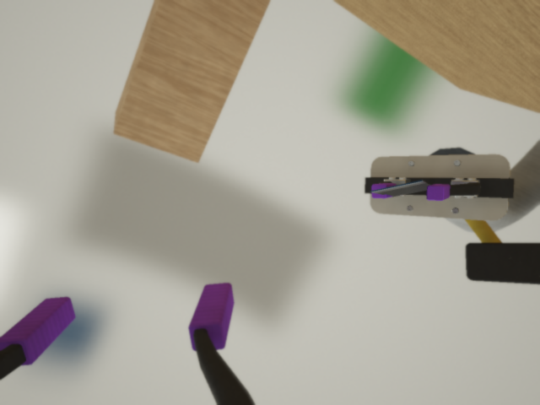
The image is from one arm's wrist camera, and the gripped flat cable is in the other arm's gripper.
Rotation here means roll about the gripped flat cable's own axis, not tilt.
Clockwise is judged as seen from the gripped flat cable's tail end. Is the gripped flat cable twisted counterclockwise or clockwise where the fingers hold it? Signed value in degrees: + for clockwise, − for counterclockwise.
+13.6

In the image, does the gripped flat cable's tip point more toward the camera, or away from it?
toward
